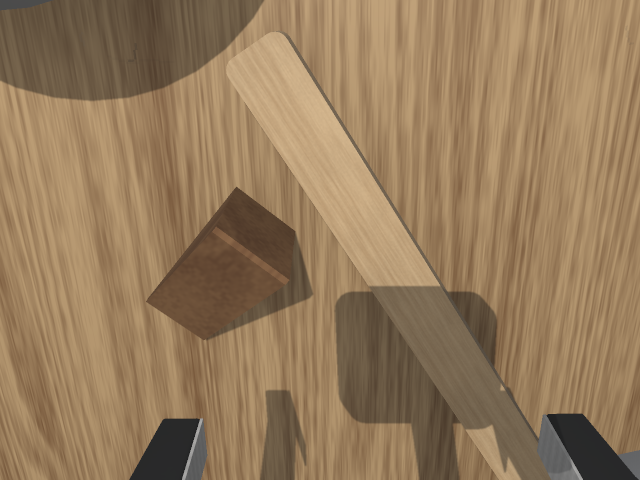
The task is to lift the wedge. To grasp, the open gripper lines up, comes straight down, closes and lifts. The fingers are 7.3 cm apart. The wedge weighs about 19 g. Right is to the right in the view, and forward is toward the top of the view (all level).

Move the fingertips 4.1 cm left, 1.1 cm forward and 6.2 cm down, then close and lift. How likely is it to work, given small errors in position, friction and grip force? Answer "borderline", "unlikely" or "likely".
borderline

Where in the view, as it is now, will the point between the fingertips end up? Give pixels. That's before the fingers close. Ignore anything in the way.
[225, 270]
